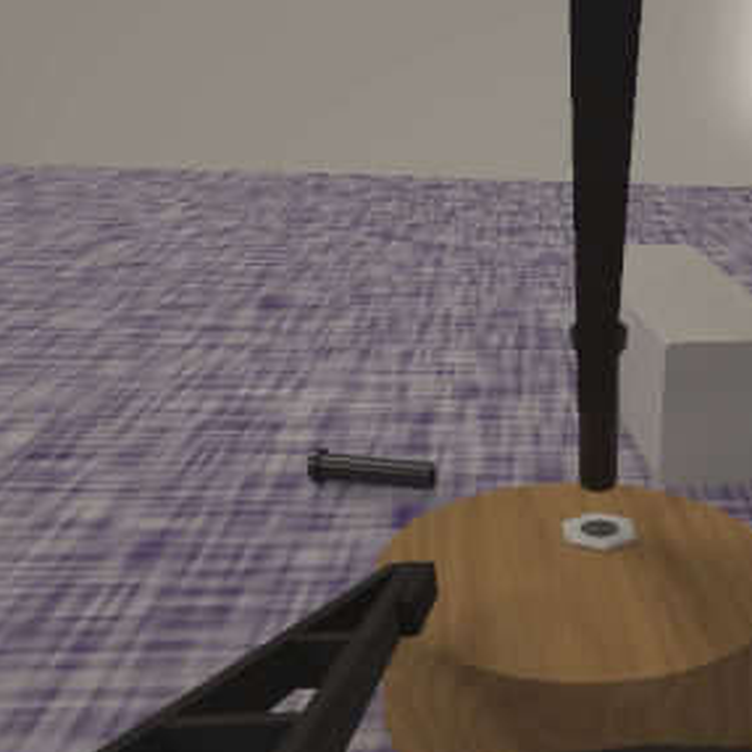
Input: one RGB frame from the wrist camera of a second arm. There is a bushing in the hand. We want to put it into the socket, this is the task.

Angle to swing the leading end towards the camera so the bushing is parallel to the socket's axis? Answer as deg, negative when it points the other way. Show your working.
If it were straight, the bushing would be seen about 66° from end-on
It's seen about 50° from end-on
Its top leans 66 - 50 = 16° towards the camera, so its leading end points away from the camera
So: 16

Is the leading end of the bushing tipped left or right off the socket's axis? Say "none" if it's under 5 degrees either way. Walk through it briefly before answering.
Leading end at [598, 479]
10 mm back along its center line: [598, 433]
If it were straight, that would be at [599, 424]
The difference has a component of 1.0 px left
At about 6.06 px/mm, that's 1.0 / 6.06 = 0.2 mm
Its top leans asin(0.2 / 10) = 1° that way, so its leading end points right
So: none
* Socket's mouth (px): [599, 528]
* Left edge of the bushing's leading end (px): [579, 479]
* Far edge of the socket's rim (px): [599, 519]
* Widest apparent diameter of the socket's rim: 39 px
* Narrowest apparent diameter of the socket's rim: 17 px
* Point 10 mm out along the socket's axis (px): [601, 475]
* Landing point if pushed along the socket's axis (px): [597, 524]
